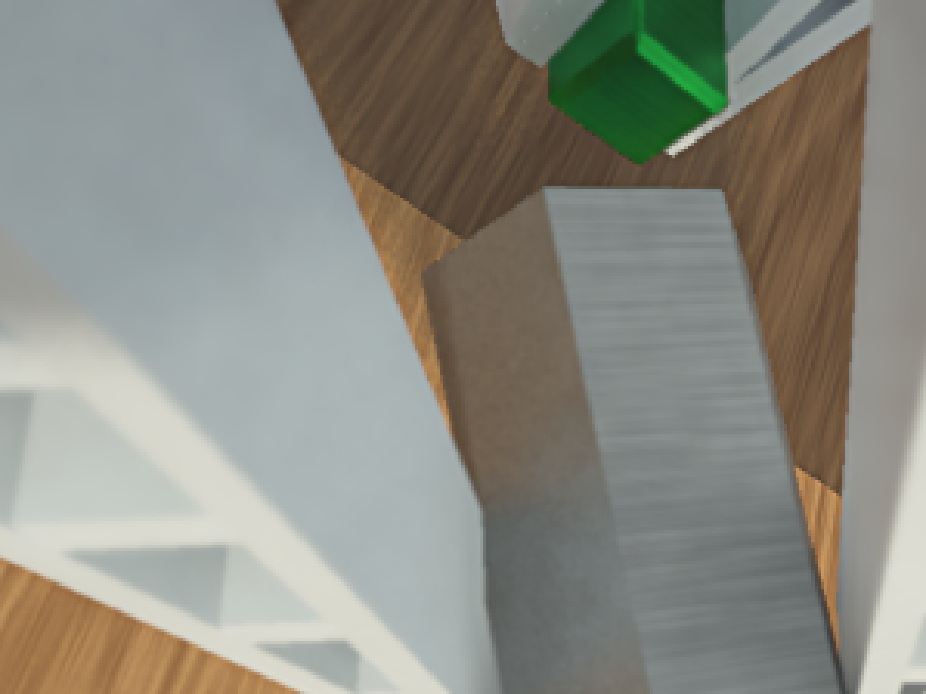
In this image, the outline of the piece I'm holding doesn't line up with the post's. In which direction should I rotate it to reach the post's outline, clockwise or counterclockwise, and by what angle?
Clockwise, 28°.
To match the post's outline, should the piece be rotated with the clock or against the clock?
with
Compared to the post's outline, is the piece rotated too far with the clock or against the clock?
against
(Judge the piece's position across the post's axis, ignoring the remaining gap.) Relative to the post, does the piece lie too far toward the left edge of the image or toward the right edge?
It lies too far toward the left edge.
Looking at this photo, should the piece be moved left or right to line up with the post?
It should be moved right.
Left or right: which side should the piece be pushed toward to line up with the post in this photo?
right
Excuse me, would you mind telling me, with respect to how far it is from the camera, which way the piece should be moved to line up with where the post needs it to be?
Nearer the camera
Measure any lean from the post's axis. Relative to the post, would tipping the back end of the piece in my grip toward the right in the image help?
No
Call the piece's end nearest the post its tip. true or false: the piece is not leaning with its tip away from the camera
true
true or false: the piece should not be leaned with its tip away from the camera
false
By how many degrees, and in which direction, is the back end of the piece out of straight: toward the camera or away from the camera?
11°, away from the camera
